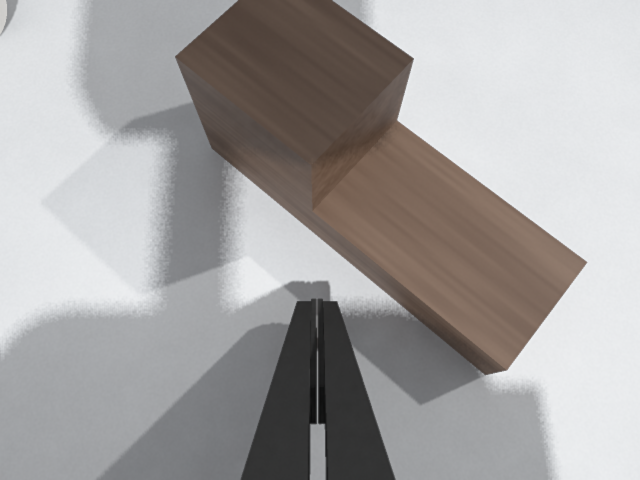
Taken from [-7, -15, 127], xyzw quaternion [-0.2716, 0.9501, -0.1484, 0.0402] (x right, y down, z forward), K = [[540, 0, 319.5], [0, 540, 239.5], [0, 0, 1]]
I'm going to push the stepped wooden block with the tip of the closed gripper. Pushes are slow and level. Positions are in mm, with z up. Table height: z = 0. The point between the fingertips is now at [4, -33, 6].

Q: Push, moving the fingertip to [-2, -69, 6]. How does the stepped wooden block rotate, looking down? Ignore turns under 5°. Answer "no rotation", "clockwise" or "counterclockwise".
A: counterclockwise
